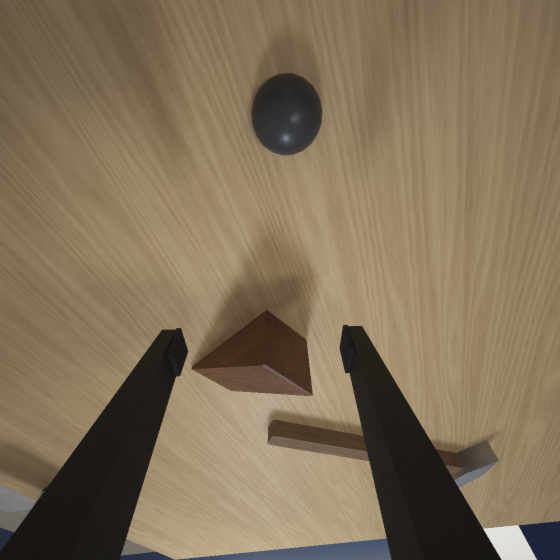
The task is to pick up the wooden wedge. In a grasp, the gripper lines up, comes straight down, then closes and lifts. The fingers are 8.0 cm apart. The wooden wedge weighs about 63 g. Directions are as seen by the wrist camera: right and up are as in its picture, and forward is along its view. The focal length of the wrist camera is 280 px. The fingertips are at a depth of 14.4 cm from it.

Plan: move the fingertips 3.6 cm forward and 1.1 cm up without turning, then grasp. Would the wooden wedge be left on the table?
Yes

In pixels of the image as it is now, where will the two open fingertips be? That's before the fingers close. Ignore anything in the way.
(203, 310) and (328, 308)

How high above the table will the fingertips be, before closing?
1.8 cm

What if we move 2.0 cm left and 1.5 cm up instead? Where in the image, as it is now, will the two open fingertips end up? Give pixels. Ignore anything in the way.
(145, 310) and (301, 307)

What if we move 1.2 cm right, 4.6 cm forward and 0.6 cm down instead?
(226, 334) and (344, 331)

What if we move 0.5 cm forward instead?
(188, 337) and (338, 334)
